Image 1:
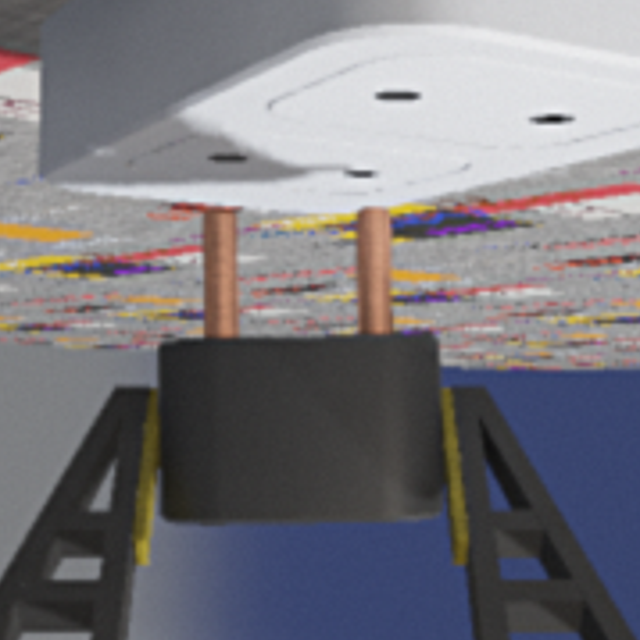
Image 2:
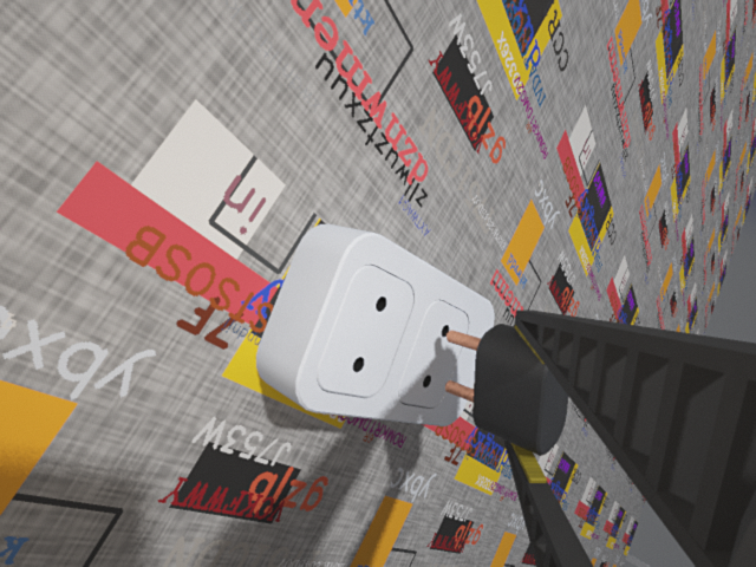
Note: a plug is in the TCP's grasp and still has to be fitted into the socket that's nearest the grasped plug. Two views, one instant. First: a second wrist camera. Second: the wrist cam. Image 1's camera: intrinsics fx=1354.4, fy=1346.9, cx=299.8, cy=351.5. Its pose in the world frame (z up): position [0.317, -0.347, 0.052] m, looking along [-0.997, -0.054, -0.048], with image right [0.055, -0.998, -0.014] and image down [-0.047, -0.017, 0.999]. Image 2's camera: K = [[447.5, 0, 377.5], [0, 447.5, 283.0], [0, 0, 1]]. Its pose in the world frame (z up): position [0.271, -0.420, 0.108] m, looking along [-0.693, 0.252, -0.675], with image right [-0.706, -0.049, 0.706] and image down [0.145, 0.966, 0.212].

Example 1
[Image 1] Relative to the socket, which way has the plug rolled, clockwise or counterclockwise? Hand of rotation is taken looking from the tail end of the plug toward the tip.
Counterclockwise
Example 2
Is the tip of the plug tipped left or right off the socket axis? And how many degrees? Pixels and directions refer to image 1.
Left, 2°
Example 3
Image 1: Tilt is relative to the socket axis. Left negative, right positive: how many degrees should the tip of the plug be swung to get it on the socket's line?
2°
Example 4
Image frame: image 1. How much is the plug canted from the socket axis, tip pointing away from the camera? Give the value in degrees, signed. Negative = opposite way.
-1
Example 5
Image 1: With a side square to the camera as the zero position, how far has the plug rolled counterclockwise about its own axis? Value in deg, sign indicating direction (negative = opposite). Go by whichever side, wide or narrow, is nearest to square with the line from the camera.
0
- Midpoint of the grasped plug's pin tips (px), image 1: (296, 209)
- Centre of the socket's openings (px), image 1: (296, 166)
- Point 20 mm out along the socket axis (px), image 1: (294, 325)
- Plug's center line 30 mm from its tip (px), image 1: (300, 450)
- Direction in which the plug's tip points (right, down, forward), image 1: [-0.02, -1.00, 0.03]
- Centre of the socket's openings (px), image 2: (436, 356)
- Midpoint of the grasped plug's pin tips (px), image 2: (448, 361)
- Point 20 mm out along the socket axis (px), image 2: (484, 375)
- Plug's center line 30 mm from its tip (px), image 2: (530, 389)
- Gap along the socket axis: 5 mm
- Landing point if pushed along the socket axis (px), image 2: (436, 356)
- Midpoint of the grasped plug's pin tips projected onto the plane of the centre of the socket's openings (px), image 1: (296, 166)
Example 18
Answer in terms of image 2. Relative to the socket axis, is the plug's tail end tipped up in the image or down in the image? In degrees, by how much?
Up, 2°
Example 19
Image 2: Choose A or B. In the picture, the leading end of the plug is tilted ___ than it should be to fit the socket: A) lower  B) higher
A
